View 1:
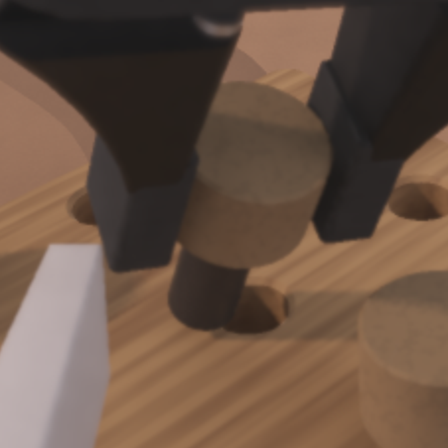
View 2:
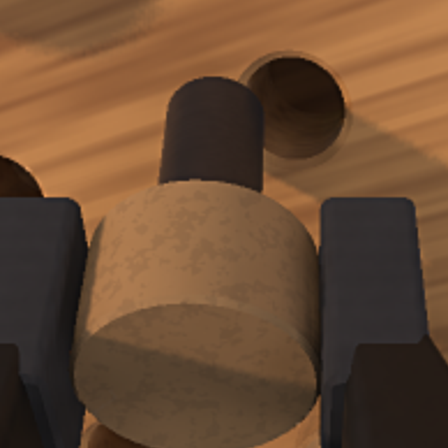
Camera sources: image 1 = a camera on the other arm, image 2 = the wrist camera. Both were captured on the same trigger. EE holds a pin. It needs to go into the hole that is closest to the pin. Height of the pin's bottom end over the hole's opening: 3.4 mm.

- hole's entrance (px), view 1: [251, 304]
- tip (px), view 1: [202, 300]
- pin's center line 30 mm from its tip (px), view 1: [245, 166]
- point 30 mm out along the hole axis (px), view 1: [239, 134]
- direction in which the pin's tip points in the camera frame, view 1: [-0.24, 0.75, 0.62]
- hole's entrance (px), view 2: [291, 111]
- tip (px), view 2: [215, 117]
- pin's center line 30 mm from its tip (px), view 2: [199, 333]
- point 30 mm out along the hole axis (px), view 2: [228, 227]
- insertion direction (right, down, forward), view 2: [0.17, -0.49, 0.85]
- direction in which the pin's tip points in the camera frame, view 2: [0.00, -0.75, 0.66]
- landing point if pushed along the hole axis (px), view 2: [223, 107]
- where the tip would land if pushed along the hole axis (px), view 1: [203, 318]
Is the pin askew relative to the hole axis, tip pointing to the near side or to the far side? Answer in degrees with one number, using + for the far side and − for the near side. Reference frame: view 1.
16
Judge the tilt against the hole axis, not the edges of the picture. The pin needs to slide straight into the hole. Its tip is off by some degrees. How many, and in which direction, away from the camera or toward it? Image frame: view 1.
16 degrees, away from the camera.
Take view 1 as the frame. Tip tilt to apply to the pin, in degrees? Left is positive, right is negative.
-14°
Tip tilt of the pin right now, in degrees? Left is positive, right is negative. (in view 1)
+14°
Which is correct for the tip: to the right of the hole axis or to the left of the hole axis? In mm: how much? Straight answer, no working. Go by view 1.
left, 7.2 mm
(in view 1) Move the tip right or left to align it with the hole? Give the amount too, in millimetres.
right, 7.2 mm
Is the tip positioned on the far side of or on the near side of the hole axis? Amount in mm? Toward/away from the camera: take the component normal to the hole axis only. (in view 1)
near side, 2.1 mm
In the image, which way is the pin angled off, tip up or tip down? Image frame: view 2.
Tip up
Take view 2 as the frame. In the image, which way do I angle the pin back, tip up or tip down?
Tip down
